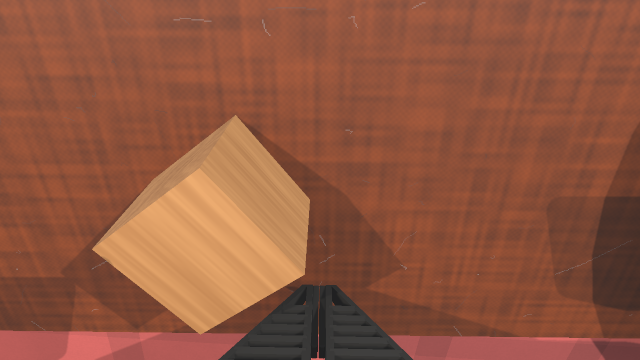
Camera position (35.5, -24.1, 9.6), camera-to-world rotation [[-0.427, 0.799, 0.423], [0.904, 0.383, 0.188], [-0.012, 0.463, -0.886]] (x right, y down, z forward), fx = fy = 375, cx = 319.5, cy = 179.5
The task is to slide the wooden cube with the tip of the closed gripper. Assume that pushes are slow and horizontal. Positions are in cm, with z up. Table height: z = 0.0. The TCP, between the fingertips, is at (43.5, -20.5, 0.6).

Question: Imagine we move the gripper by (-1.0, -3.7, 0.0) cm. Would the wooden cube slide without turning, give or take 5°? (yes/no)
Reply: no

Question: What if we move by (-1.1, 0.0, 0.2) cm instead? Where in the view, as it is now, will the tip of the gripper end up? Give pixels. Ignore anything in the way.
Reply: (334, 270)
